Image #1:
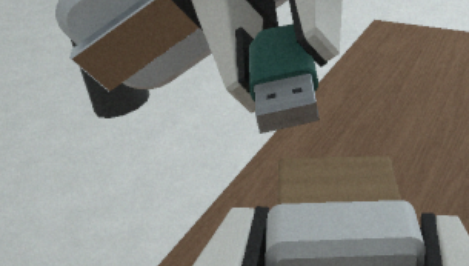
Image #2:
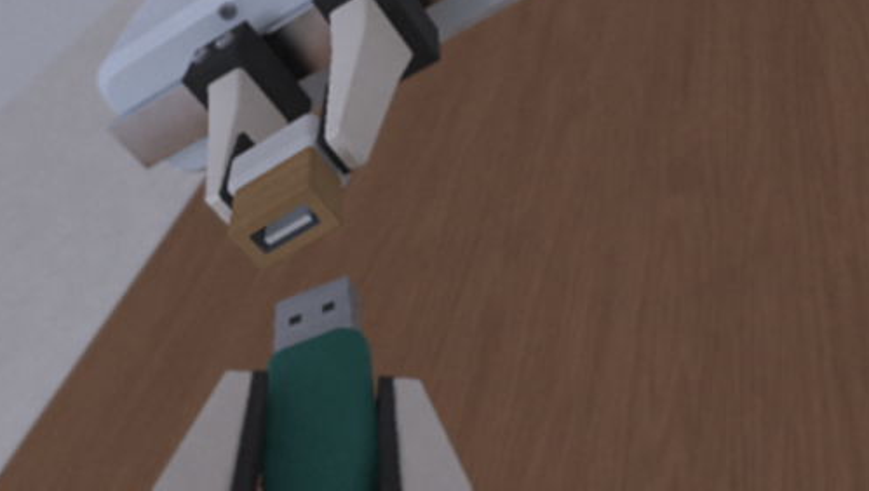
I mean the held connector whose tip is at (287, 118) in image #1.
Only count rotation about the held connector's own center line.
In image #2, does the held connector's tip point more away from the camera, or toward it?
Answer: away

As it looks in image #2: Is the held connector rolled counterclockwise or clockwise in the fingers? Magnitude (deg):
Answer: 26° counterclockwise

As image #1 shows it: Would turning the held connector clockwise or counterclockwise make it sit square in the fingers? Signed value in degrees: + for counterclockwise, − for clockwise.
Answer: 26
